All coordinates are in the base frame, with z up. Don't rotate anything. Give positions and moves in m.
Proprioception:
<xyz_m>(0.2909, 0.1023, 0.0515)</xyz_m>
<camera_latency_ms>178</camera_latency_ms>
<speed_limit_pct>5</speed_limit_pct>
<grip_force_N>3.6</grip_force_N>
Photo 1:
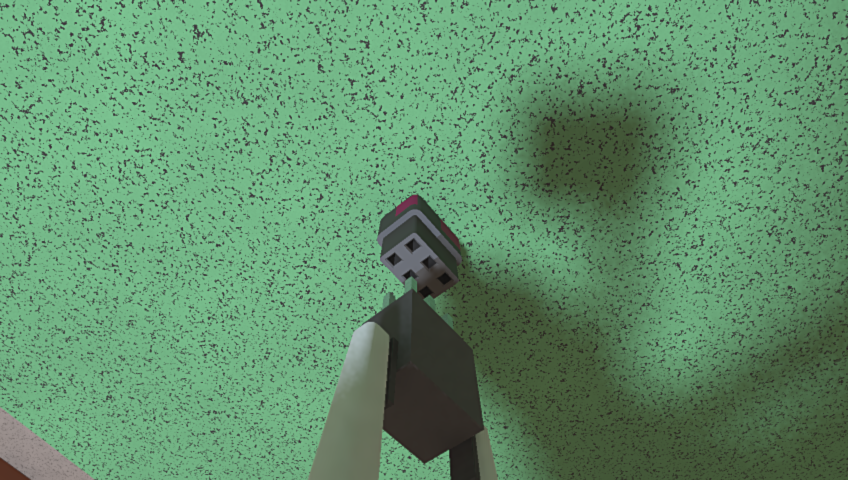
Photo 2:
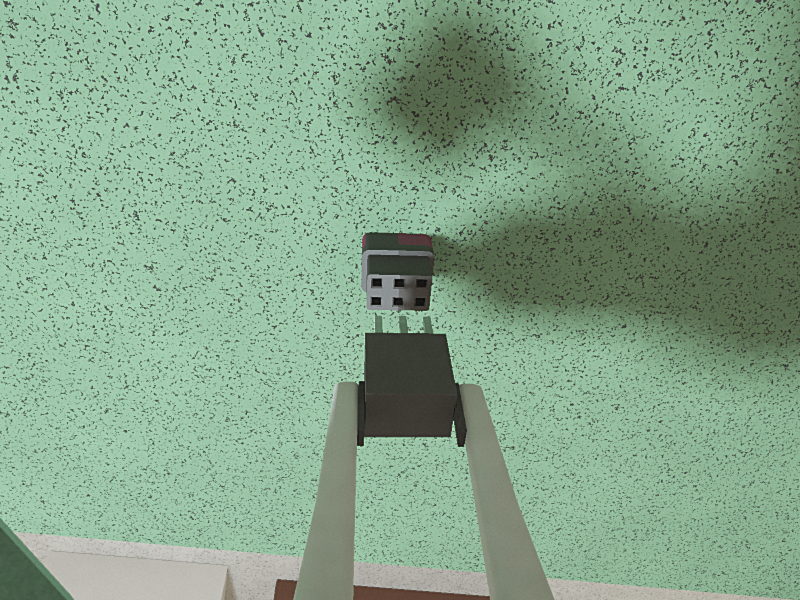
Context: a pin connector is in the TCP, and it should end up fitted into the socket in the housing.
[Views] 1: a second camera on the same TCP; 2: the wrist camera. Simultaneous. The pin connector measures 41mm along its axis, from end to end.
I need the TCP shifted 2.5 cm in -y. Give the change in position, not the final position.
(0.0000, -0.0250, 0.0000)
